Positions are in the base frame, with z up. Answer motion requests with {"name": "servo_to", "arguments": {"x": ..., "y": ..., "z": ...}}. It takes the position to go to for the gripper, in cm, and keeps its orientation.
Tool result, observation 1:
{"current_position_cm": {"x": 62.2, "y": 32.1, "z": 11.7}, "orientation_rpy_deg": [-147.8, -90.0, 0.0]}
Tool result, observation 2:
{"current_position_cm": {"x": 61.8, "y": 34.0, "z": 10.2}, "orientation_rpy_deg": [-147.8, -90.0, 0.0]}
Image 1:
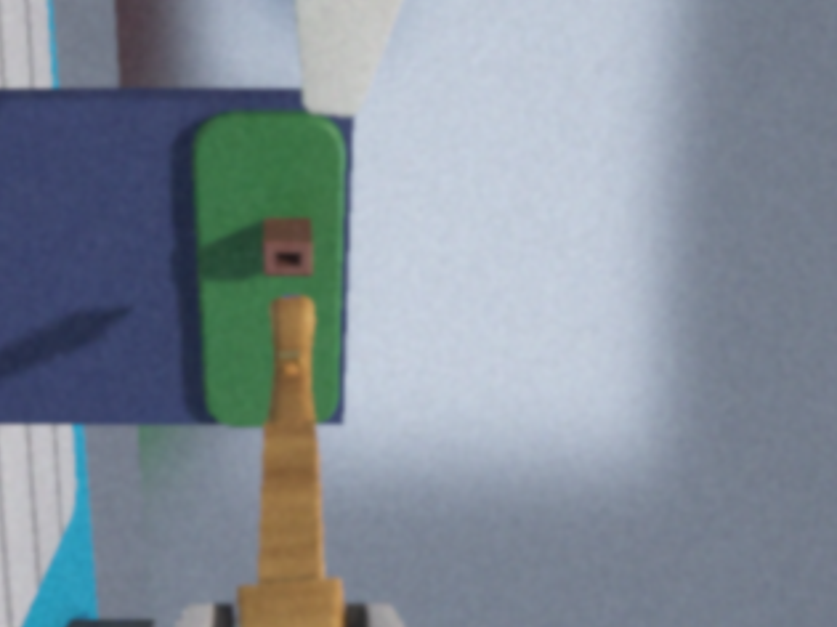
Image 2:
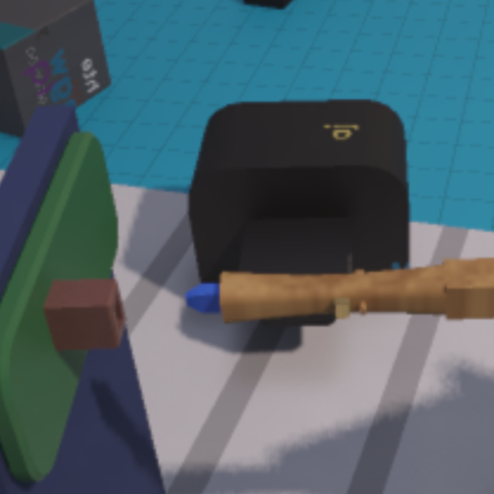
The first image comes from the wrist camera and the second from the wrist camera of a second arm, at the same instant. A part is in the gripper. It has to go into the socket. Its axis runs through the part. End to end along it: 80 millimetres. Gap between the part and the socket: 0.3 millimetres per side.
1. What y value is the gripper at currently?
34.0
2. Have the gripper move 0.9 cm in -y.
{"name": "servo_to", "arguments": {"x": 61.8, "y": 33.1, "z": 10.2}}
